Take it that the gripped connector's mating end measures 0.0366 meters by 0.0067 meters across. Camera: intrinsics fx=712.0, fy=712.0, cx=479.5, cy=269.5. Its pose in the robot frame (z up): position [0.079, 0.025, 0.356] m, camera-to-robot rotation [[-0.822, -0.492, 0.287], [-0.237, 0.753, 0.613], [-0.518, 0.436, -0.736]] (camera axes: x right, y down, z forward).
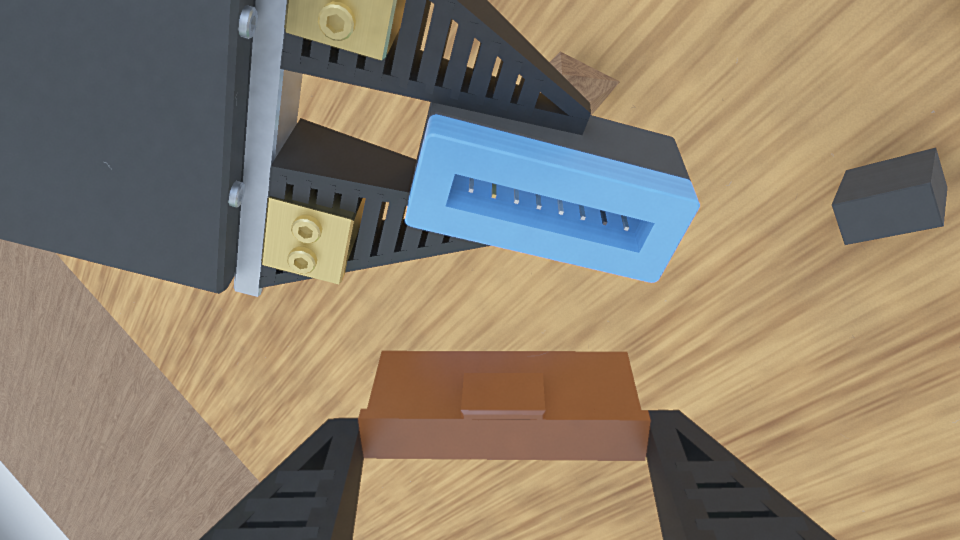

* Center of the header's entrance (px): [550, 214]
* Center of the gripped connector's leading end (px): [503, 367]
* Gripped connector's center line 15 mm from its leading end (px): [503, 437]
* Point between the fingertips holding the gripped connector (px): [502, 425]
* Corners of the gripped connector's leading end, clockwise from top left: [381, 349], [627, 350], [623, 385], [385, 384]
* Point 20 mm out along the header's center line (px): [557, 287]

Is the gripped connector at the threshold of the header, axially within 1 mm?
No
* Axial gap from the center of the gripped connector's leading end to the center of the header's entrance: 30 mm
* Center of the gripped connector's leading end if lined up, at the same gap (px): [561, 333]
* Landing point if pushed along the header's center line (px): [503, 247]

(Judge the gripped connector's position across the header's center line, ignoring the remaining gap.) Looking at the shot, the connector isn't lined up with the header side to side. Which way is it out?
Left

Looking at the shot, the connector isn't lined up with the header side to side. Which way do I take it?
Right

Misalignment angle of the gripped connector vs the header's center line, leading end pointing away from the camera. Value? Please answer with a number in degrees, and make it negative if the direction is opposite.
9

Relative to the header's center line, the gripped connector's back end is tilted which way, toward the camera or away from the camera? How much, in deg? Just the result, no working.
Toward, 9°

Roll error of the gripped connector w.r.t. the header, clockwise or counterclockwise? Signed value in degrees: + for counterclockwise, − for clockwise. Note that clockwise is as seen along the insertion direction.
17

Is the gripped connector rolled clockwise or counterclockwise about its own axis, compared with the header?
Counterclockwise

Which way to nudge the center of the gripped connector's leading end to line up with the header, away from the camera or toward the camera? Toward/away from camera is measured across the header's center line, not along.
Toward

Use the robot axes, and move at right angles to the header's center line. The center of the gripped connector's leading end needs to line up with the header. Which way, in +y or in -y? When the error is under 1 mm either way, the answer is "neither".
-y

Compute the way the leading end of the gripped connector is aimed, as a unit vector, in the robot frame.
[0.47, 0.15, -0.87]

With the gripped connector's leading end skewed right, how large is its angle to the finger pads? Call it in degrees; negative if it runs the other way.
2

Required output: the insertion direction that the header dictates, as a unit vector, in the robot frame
[0.51, 0.00, -0.86]

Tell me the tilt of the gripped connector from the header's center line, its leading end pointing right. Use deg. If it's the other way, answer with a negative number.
0

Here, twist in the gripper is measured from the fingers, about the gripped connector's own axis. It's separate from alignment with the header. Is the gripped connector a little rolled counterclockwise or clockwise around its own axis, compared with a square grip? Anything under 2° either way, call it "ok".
ok
